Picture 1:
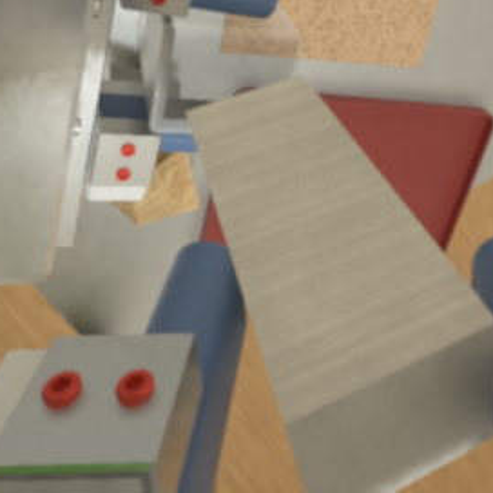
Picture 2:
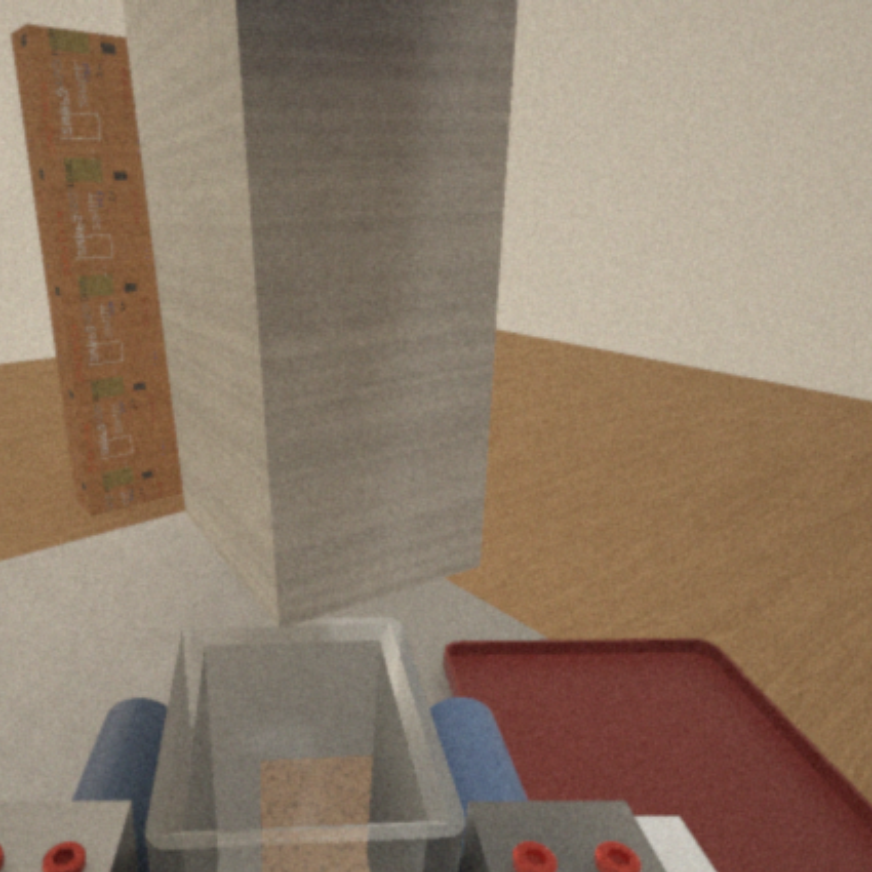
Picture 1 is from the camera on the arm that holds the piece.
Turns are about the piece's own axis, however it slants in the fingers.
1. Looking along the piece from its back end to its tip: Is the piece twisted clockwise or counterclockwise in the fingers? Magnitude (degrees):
Counterclockwise, 8°

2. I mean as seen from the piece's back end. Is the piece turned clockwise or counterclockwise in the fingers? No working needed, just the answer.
Counterclockwise

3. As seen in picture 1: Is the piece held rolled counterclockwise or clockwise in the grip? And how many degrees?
Counterclockwise, 8°
